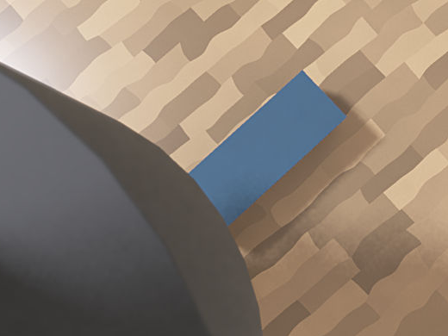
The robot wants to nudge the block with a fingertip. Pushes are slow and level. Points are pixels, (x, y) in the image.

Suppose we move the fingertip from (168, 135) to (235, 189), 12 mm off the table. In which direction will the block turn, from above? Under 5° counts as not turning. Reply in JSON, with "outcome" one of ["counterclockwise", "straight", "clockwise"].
{"outcome": "counterclockwise"}
